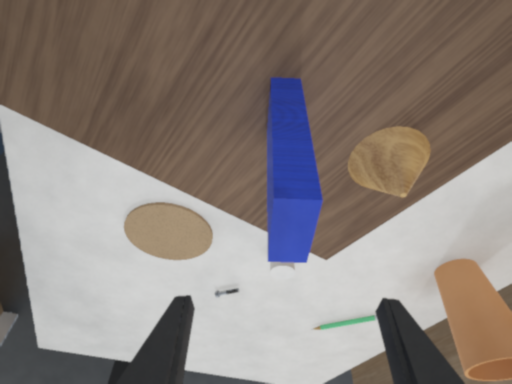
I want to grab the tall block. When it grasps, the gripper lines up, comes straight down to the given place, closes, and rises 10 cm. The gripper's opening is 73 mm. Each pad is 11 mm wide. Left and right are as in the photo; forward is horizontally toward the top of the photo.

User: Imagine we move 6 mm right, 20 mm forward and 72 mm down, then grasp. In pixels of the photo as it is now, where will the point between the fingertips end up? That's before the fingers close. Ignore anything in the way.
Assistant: (292, 151)

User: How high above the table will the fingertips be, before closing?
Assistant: 88 mm

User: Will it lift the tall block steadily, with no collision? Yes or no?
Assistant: Yes
